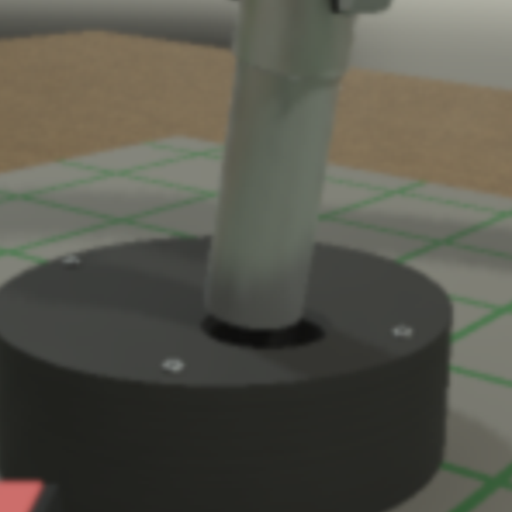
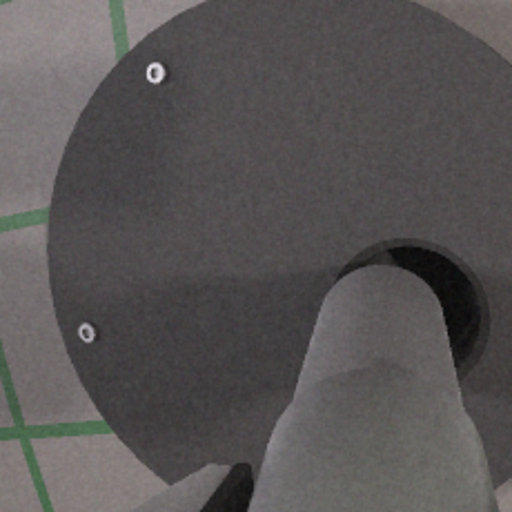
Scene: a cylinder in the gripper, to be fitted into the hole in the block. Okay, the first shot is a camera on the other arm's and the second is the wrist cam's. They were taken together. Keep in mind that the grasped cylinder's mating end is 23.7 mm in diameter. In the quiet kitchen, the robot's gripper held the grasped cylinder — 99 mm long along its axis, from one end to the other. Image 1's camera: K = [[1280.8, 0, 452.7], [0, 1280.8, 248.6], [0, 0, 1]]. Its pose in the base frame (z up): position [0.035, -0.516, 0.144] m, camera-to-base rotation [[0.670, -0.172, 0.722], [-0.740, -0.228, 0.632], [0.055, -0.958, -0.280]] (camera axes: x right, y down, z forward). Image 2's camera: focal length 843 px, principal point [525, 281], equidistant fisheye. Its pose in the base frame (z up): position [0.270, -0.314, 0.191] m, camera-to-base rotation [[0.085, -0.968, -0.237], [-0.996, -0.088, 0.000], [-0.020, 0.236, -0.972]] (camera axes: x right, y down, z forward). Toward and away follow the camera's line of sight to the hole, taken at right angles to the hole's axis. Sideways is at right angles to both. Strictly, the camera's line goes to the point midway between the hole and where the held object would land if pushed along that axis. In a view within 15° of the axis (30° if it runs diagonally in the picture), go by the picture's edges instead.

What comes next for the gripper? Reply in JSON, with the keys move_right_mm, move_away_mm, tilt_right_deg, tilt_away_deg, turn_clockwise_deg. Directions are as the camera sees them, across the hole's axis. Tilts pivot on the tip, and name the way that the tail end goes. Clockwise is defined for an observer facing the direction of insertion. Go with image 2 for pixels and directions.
{"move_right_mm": 3.6, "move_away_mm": -2.7, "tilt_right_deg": -8, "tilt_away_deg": 5, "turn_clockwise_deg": 0}
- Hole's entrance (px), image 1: [267, 325]
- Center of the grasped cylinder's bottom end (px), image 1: [253, 306]
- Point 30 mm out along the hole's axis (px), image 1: [269, 204]
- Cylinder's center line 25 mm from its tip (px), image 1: [267, 210]
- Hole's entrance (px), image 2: [408, 319]
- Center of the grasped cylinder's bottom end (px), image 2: [381, 326]
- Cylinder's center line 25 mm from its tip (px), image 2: [379, 370]
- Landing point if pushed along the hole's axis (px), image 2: [385, 320]
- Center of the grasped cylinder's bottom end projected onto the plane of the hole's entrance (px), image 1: [252, 321]
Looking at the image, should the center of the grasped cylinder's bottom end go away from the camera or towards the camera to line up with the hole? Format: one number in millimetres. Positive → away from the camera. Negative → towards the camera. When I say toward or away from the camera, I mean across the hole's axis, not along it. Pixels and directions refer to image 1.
-2.9
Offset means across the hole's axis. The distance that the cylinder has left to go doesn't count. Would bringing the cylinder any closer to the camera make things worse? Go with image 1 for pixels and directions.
No
